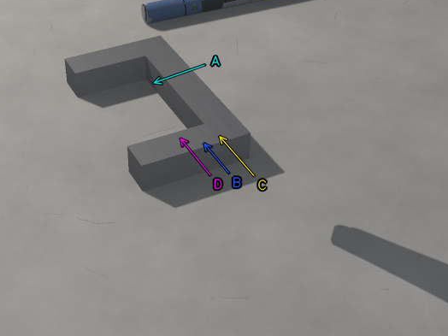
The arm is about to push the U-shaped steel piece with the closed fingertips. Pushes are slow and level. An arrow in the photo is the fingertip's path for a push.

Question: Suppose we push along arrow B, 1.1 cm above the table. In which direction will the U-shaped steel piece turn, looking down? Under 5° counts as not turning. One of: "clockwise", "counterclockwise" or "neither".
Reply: neither
